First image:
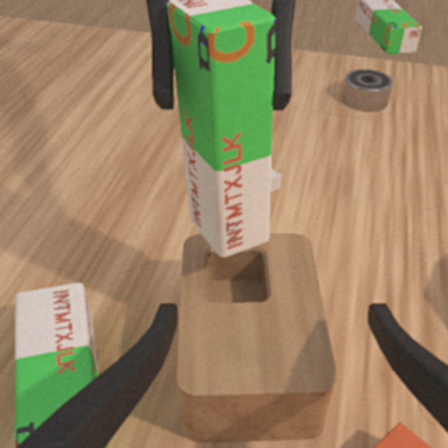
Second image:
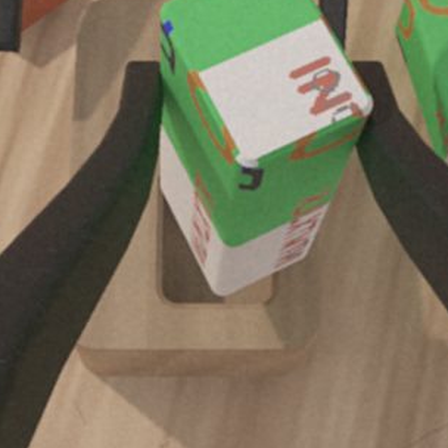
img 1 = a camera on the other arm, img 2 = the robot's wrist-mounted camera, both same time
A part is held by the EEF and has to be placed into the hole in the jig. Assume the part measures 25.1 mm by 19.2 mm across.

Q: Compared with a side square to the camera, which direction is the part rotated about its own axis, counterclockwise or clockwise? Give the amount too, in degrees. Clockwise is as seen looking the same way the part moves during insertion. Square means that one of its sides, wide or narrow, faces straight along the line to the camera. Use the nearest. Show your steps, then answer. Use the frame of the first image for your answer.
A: Across its lower end, its midline runs from x=206, y=238 to x=251, y=222
Square to the camera, that would run from x=203, y=231 to x=254, y=229
So it's rolled about 27° counterclockwise
Final answer: counterclockwise, 27 deg
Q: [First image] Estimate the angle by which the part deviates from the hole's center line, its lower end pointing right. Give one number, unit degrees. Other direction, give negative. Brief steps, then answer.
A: Lower end at x=228, y=230
50 mm back along its center line: x=223, y=87
If it were straight, that would be at x=228, y=88
The difference has a component of 5.7 px left
At about 3.6 px/mm, that's 5.7 / 3.6 = 1.6 mm
Its top leans asin(1.6 / 50) = 2° that way, so its lower end points right
Final answer: +2
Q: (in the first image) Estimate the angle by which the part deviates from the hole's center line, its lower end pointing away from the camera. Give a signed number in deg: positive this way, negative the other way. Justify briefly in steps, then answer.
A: Lower end at x=228, y=230
50 mm back along its center line: x=223, y=87
If it were straight, that would be at x=228, y=88
The difference has a component of 1.2 px away from the camera
At about 1.65 px/mm, that's 1.2 / 1.65 = 0.7 mm
Its top leans asin(0.7 / 50) = 1° that way, so its lower end points towards the camera
Final answer: -1
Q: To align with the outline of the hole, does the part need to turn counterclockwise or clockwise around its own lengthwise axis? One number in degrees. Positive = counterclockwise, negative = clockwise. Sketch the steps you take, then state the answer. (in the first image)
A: Across its lower end, its midline runs from x=206, y=238 to x=251, y=222
Matched to the hole, that would run from x=203, y=231 to x=254, y=229
So it's rolled about 27° counterclockwise
Final answer: -27
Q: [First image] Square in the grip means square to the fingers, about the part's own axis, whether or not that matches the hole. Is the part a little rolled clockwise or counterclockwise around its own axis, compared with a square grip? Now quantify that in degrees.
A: counterclockwise, 27 deg
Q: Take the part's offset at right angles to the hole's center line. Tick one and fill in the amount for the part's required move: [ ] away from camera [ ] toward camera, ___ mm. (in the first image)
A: Toward camera, 2.3 mm
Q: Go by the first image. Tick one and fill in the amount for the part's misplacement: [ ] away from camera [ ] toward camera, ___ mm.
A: Away from camera, 2.3 mm
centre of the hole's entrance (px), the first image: x=236, y=273
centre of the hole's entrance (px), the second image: x=217, y=233
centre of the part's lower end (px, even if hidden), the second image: x=233, y=216
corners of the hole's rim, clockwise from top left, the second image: x=163, y=167, x=270, y=167, x=273, y=302, x=161, y=302
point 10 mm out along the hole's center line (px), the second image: x=218, y=218
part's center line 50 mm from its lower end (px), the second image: x=253, y=114
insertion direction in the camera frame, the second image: [-0.01, 0.41, 0.91]
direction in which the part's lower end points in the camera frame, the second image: [-0.04, 0.40, 0.92]
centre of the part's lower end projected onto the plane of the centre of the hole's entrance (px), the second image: x=230, y=245
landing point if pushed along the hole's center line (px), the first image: x=229, y=268
